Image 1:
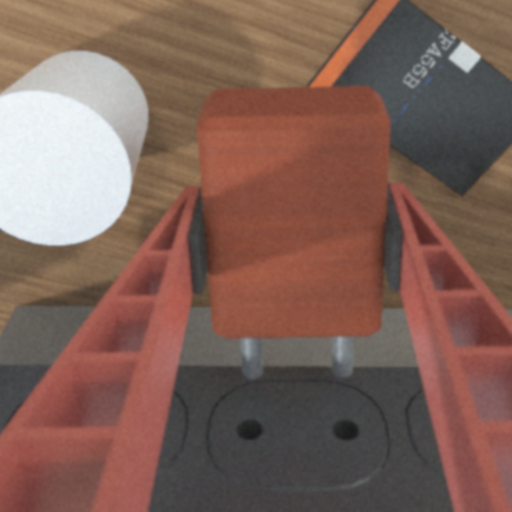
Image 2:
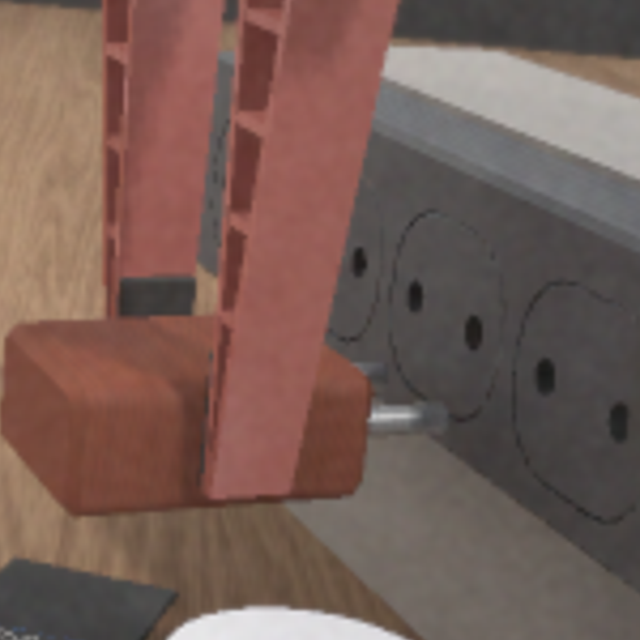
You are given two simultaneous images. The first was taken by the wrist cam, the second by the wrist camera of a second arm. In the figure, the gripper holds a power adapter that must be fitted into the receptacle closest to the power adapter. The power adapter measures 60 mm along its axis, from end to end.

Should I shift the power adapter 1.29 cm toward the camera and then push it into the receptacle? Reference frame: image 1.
Not yet. Tilt the power adapter's back end 2° right, pivoting on its leading end. Then make that move, and guide it straight in.
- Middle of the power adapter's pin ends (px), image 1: [297, 373]
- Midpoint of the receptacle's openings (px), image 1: [297, 429]
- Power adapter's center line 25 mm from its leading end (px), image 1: [295, 272]
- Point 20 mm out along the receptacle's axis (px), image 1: [301, 349]
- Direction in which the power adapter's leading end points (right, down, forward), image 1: [0.02, 0.91, 0.42]
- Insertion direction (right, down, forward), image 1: [-0.02, 0.90, 0.44]
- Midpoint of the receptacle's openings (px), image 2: [443, 314]
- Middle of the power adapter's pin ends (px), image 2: [412, 396]
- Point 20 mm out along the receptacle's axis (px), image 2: [321, 314]
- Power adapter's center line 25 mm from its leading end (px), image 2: [262, 404]
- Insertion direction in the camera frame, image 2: [0.95, 0.00, 0.31]
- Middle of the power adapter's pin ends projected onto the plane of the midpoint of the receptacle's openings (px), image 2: [431, 395]
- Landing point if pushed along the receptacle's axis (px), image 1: [297, 384]
